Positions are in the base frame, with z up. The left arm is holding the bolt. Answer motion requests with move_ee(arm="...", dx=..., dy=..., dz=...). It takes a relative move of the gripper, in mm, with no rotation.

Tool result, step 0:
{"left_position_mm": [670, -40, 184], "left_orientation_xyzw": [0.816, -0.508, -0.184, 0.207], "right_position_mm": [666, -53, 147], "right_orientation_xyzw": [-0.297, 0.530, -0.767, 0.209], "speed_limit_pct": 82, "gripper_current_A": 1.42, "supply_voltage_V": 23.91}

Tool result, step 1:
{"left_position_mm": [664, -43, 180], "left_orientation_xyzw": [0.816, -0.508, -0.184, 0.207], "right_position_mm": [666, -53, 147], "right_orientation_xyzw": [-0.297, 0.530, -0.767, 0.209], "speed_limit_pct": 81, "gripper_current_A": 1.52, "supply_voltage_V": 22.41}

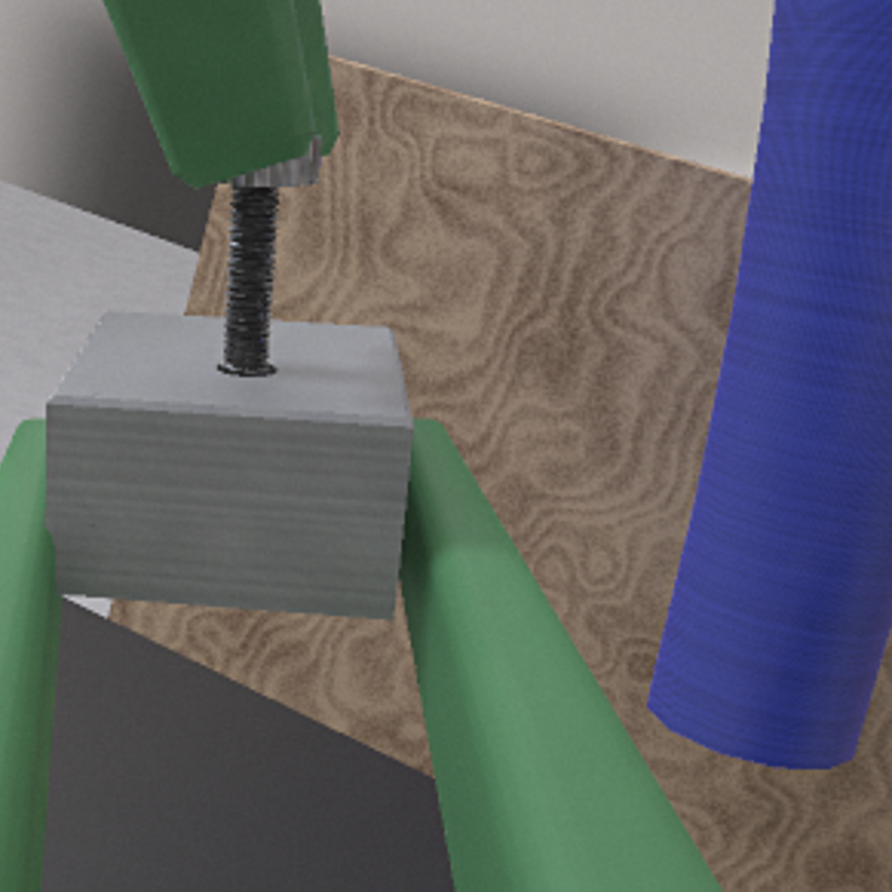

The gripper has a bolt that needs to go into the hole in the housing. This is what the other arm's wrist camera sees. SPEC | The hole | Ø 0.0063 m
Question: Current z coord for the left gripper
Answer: 180 mm

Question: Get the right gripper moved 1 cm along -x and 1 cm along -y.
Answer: move_ee(arm="right", dx=-10, dy=-10, dz=0)

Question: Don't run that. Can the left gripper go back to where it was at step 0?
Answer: move_ee(arm="left", dx=6, dy=3, dz=4)
